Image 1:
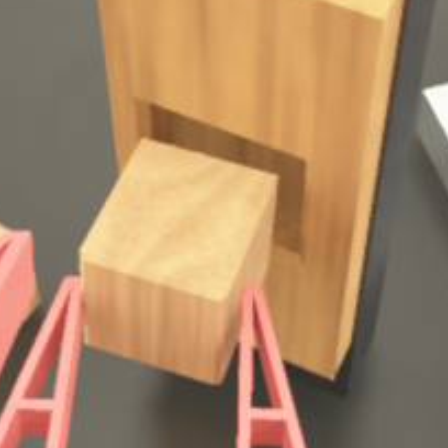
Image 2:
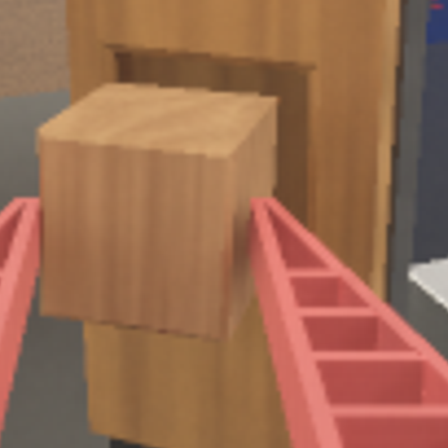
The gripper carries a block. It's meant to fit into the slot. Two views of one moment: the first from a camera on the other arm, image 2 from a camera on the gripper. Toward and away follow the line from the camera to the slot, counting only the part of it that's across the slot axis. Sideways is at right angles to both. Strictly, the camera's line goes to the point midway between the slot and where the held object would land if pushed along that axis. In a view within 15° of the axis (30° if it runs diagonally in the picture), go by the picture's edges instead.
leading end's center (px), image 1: (208, 201)
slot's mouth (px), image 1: (222, 187)
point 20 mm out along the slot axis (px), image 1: (174, 269)
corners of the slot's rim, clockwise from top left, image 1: (144, 107), (302, 165), (295, 262), (152, 206)
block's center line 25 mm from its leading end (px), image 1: (160, 302)
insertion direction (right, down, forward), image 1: [0.42, -0.71, 0.56]
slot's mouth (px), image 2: (205, 162)
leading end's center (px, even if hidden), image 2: (190, 171)
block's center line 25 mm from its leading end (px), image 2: (142, 225)
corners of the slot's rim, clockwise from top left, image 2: (109, 55), (306, 77), (301, 269), (117, 236)
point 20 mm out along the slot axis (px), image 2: (155, 216)
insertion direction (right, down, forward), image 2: [0.39, -0.34, 0.85]
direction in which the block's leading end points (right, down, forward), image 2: [0.29, -0.24, 0.93]
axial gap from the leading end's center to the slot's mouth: 0.39 cm
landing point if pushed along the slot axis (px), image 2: (199, 161)
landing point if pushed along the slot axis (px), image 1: (217, 185)

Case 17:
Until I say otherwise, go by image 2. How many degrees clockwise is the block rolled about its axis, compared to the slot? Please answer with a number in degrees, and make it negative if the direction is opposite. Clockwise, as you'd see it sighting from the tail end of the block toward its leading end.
0

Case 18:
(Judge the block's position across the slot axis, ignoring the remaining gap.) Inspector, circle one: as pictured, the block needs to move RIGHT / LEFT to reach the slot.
Right

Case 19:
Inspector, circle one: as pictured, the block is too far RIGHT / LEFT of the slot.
Left

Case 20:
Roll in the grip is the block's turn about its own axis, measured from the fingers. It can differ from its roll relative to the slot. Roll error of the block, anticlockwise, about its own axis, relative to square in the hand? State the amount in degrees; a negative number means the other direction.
-1

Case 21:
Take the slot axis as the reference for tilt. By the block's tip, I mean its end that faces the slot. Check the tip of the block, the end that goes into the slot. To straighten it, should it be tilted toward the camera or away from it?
Toward the camera

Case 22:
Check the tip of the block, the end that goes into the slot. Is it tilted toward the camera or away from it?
Away from it
